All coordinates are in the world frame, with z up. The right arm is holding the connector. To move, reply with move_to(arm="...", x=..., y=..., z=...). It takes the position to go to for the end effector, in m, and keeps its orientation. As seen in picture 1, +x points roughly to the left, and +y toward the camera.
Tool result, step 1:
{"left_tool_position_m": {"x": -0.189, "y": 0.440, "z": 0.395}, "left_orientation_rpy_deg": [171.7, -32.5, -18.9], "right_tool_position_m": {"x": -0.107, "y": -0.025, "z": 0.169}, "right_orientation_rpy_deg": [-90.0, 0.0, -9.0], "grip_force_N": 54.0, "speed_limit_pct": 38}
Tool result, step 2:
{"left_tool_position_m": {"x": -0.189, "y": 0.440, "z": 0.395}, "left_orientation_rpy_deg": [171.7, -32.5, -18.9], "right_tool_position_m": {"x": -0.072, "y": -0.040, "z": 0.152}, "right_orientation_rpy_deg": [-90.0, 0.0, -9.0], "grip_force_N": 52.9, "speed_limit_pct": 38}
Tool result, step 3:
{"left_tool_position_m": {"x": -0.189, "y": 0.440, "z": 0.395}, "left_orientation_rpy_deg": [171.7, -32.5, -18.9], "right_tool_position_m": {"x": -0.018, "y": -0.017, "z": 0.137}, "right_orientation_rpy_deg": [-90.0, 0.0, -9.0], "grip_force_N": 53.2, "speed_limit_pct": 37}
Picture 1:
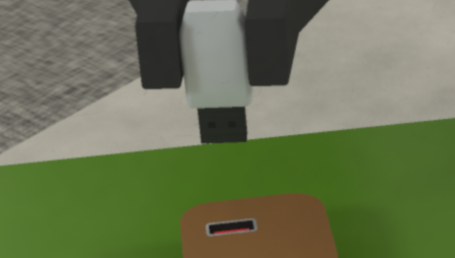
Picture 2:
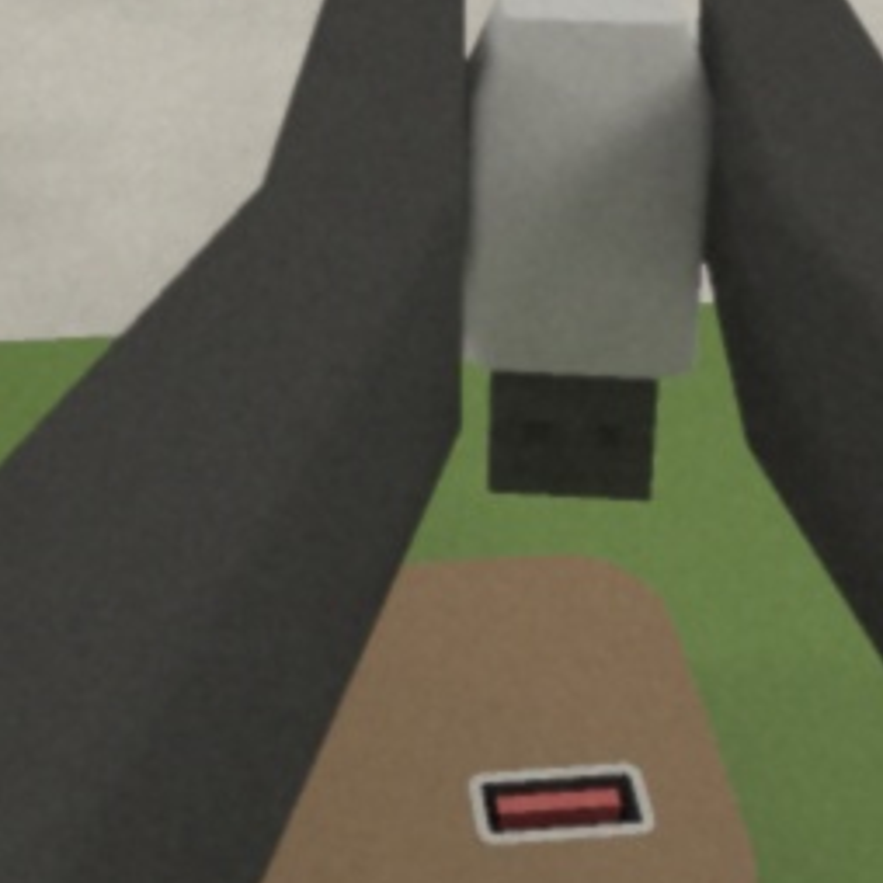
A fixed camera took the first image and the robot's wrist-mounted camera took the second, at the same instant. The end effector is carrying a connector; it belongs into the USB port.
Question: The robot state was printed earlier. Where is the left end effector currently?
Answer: {"x": -0.189, "y": 0.440, "z": 0.395}
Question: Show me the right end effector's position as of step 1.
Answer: {"x": -0.107, "y": -0.025, "z": 0.169}
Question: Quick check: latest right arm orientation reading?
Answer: [-90.0, 0.0, -9.0]
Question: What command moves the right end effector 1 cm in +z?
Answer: move_to(arm="right", x=-0.018, y=-0.017, z=0.147)
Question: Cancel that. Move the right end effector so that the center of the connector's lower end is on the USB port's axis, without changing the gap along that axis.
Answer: move_to(arm="right", x=-0.018, y=-0.019, z=0.137)
